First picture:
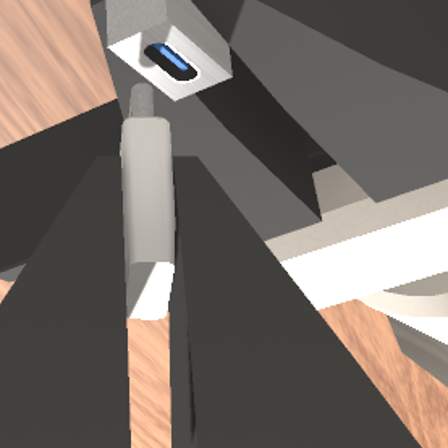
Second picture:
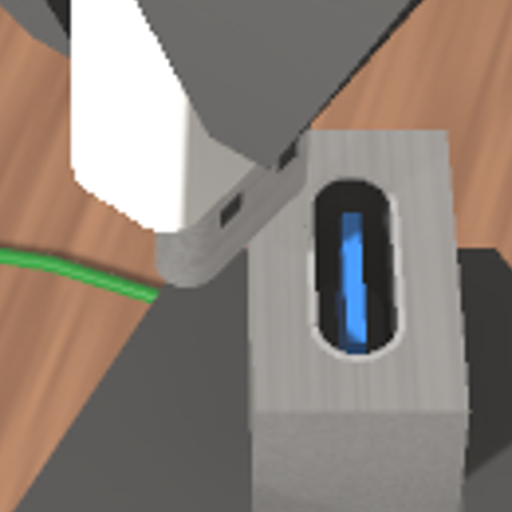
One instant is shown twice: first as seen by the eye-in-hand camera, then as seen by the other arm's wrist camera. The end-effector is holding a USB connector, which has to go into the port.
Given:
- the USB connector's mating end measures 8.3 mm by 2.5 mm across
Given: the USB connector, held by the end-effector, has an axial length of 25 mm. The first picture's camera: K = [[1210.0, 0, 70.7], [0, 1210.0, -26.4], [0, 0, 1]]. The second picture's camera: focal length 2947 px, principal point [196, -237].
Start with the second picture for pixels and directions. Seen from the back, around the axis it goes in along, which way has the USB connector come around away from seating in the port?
Clockwise
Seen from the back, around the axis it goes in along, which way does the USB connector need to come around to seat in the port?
Counterclockwise
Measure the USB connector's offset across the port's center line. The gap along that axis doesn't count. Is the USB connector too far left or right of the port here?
left
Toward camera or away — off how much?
0.8 mm toward the camera.
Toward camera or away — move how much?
0.8 mm away from the camera.
